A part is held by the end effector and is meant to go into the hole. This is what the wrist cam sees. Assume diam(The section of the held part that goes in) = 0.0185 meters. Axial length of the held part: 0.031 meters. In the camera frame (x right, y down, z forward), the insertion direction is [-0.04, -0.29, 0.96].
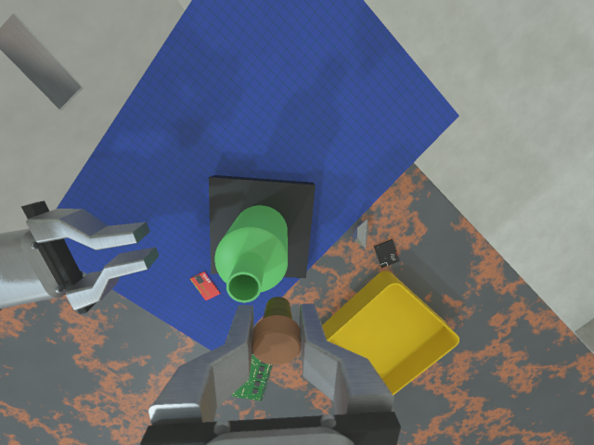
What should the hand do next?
Tilt the part's back end 7 deg nearer to the camera, pivoting on its tip. Move the part 23.6 mm to the left and 4.1 mm nearer to the camera. Then guide it straight in.
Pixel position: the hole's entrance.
(243, 287)
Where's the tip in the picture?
(278, 305)
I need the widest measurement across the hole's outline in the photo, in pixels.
30 px
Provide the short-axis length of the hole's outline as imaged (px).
26 px
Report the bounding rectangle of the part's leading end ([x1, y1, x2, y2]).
[266, 296, 290, 314]
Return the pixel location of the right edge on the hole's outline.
(258, 289)
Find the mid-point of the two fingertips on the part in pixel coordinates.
(276, 321)
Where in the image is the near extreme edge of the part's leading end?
(280, 296)
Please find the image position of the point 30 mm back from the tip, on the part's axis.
(276, 347)
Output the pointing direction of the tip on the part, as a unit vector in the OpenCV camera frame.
[-0.04, -0.41, 0.91]
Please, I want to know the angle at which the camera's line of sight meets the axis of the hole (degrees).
33 deg
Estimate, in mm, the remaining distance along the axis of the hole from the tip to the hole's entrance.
8.6 mm
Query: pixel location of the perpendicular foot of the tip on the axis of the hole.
(241, 295)
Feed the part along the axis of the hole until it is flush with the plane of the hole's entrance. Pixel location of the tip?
(278, 298)
